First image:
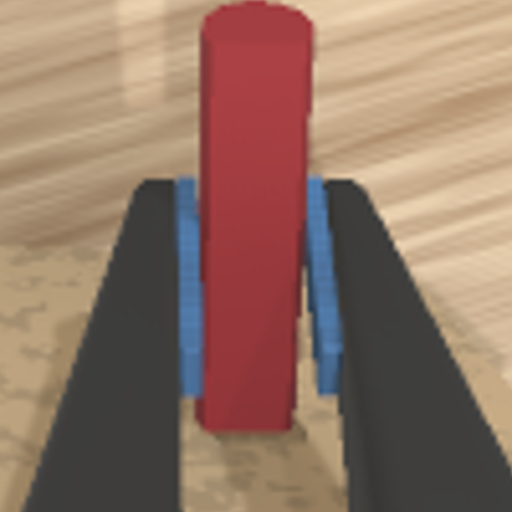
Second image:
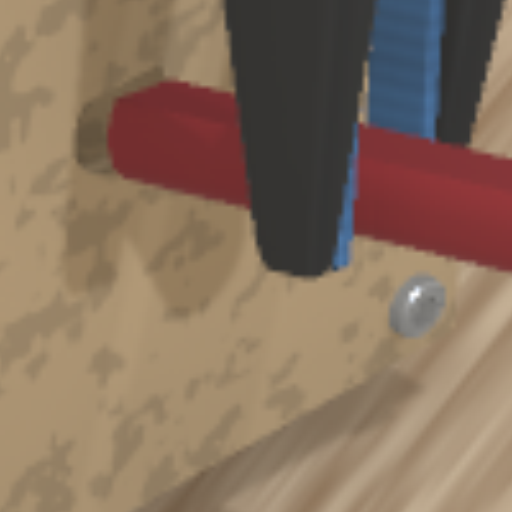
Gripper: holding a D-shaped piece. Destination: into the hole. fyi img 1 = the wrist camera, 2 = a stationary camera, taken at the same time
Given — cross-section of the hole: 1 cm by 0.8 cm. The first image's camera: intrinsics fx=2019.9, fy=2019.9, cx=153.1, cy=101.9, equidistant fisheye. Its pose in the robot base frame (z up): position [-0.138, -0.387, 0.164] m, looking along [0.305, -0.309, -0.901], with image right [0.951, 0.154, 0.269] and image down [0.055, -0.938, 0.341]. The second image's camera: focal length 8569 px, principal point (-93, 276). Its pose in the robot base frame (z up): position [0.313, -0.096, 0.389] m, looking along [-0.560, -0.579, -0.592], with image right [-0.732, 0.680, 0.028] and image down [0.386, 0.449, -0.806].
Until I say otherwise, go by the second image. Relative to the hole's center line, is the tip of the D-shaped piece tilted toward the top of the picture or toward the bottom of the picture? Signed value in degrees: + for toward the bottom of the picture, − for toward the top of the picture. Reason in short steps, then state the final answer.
Tip at (142, 121)
30 mm back along its center line: (473, 200)
If it were straight, that would be at (422, 298)
The difference has a component of 110.0 px toward the top of the picture
At about 13.41 px/mm, that's 110.0 / 13.41 = 8.2 mm
Its rear end leans asin(8.2 / 30) = 16° that way, so its tip points toward the bottom of the picture
So: 16

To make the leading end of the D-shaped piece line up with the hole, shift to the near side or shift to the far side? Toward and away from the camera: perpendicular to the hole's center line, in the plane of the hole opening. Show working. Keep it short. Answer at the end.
The second image: tip at (142, 121), hole at (120, 116)
The first image: tip at (245, 413), hole at (254, 427)
Let g be the gap along the axis, d the offset away from the second image's camera, and s the offset downward in the second image
s ≈ -0.6 mm
In the second image it looks 1.6 mm out along the axis: 0.82 g + 0.57 d = 1.6
In the first image it looks -1.1 mm across the axis (right is positive): -0.93 d + 0.36 s = -1.1
Solving: g = 1.3 mm, d = 1.0 mm
So: near side

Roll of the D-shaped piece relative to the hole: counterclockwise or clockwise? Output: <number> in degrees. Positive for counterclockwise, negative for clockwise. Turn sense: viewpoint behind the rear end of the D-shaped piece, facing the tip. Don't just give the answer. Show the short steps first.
Across its tip, its midline runs from (139, 166) to (144, 76)
Matched to the hole, that would run from (146, 162) to (137, 80)
So it's rolled about 15° clockwise
So: -15
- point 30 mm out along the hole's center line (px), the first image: (314, 122)
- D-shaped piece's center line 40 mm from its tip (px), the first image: (257, 32)
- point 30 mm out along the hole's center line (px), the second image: (399, 292)
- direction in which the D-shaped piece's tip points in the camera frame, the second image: [-0.81, -0.21, 0.55]
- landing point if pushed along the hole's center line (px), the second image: (130, 114)
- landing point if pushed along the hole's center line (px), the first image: (242, 426)

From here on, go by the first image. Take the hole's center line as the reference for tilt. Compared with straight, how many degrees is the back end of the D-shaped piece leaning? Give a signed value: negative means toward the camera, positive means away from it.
-14°

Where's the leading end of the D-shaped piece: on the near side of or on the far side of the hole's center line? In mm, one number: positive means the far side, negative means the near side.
-0.2
